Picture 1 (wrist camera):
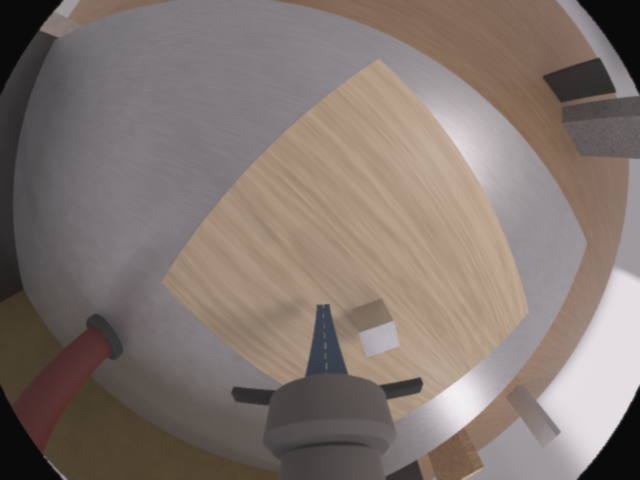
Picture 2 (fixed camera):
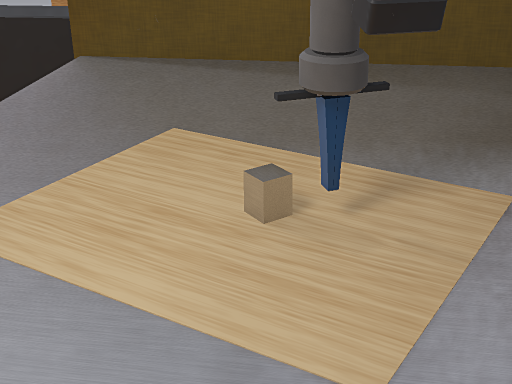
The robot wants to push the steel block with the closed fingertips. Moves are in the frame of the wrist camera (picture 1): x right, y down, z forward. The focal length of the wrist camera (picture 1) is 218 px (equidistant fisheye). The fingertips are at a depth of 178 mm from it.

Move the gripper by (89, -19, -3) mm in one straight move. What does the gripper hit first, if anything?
Nothing

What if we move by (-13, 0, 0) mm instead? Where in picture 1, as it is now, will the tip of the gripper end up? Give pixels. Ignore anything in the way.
(308, 311)

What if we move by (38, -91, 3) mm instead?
(367, 204)
